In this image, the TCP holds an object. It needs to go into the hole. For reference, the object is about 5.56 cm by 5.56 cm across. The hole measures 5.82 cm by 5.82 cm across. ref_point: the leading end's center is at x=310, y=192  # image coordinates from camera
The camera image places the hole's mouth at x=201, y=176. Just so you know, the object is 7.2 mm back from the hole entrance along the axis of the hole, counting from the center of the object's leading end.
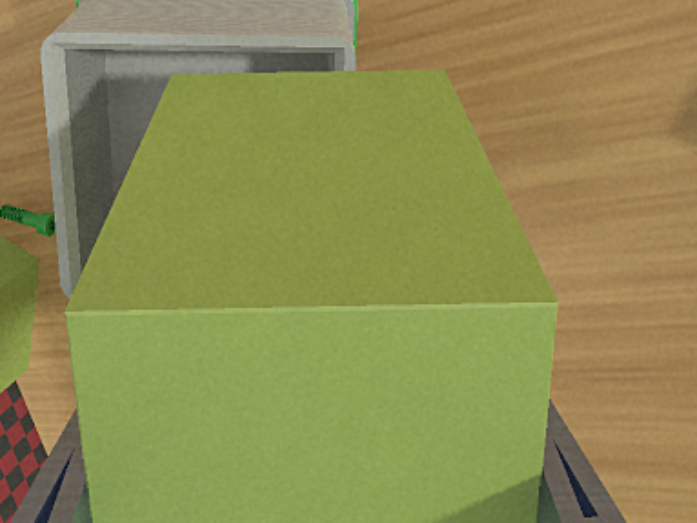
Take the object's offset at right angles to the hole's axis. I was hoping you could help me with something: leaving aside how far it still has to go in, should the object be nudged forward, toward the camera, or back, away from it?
back
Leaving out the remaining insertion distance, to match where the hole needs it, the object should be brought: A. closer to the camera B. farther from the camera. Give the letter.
B
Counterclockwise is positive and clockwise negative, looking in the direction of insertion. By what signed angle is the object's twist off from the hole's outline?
+2°
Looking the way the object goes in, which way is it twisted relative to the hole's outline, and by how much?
Counterclockwise, 2°
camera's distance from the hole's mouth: 17.8 cm
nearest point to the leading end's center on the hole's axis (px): x=197, y=193
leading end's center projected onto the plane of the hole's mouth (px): x=310, y=176
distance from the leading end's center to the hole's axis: 24.3 mm
